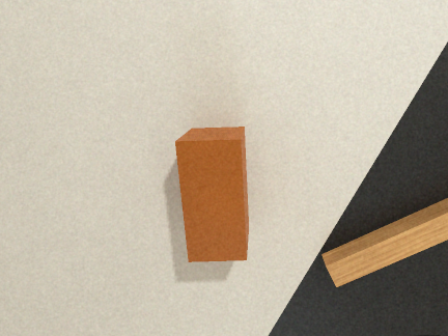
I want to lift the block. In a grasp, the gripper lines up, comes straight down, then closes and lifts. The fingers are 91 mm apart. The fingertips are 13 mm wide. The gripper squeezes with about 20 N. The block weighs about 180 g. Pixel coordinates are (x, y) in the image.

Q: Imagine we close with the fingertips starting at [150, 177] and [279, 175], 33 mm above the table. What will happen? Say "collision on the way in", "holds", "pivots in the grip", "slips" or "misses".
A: holds
